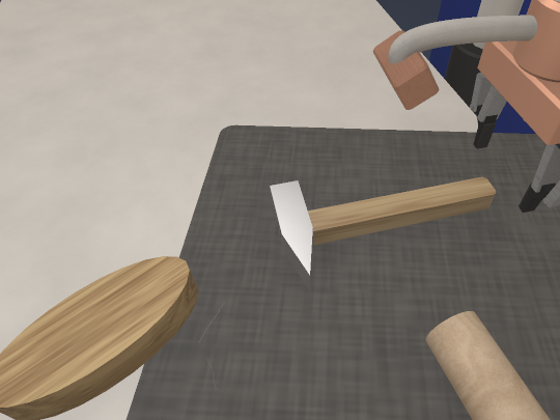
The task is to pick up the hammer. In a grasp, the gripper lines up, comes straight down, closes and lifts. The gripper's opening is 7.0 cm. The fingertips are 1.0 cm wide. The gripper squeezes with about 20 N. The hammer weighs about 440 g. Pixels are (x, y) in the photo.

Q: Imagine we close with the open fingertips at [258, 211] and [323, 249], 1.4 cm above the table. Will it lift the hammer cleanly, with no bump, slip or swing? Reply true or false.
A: true
